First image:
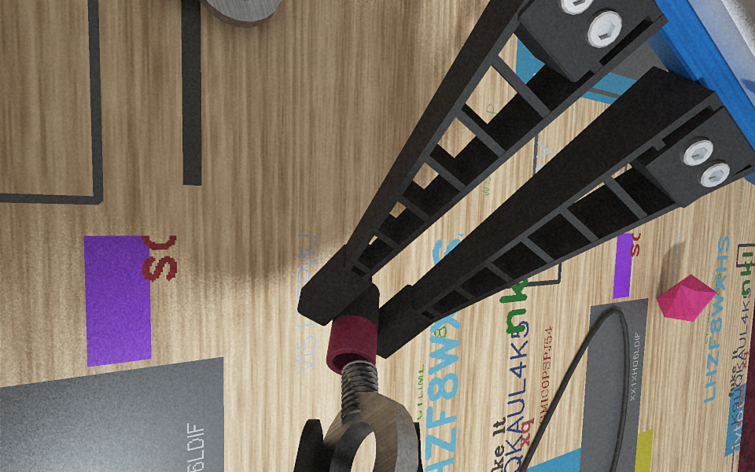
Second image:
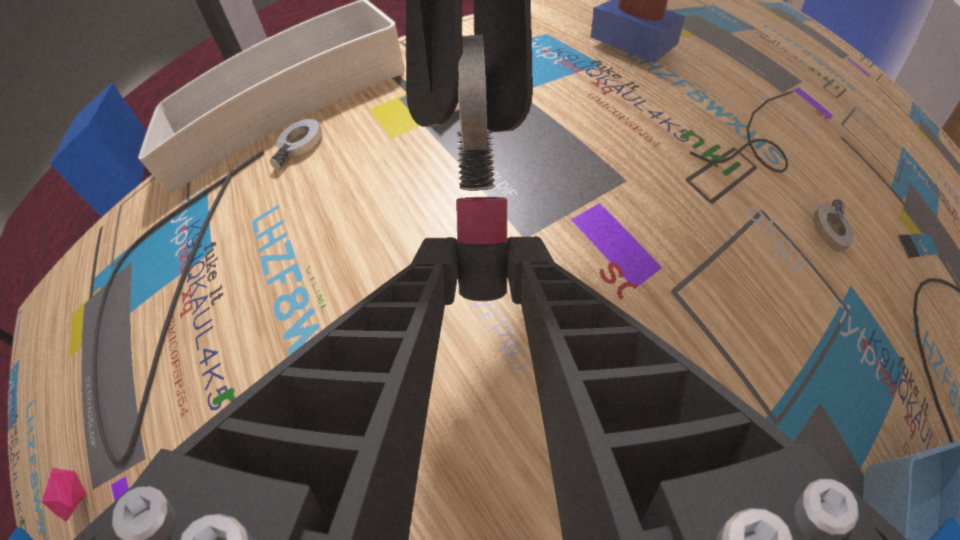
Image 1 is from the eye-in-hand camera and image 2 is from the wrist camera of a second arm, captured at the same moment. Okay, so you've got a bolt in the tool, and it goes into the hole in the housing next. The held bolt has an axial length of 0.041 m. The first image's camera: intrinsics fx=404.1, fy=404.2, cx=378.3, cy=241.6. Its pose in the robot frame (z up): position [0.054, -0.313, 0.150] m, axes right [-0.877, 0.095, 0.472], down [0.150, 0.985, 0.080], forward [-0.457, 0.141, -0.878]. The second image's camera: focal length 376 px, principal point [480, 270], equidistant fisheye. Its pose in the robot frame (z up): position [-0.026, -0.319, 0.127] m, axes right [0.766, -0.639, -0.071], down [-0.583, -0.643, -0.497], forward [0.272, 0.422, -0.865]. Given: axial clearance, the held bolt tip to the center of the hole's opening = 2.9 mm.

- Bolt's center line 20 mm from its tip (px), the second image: [473, 112]
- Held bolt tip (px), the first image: [359, 370]
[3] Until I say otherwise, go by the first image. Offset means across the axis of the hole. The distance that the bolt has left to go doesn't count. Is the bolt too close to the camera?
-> Yes.
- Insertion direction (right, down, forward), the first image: [0.05, -0.65, 0.76]
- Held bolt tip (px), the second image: [477, 187]
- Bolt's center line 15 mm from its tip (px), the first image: [361, 422]
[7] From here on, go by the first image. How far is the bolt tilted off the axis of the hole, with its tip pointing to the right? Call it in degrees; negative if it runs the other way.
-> -6
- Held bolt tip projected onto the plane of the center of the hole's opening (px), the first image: [360, 361]
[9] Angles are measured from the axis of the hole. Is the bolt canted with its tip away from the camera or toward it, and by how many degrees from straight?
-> Tip away from the camera, 6°
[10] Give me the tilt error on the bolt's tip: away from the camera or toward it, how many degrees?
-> Away from the camera, 6°
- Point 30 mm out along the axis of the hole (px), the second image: [480, 90]
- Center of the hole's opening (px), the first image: [350, 364]
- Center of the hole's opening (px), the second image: [481, 197]
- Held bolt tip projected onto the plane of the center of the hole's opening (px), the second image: [477, 198]
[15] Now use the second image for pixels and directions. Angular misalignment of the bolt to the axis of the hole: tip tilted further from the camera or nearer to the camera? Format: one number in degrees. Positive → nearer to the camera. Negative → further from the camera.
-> -8
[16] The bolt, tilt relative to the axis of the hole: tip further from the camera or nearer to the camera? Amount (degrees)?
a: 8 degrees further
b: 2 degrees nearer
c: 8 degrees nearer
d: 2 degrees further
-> a
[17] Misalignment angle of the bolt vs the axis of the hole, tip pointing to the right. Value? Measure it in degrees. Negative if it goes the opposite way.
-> +2
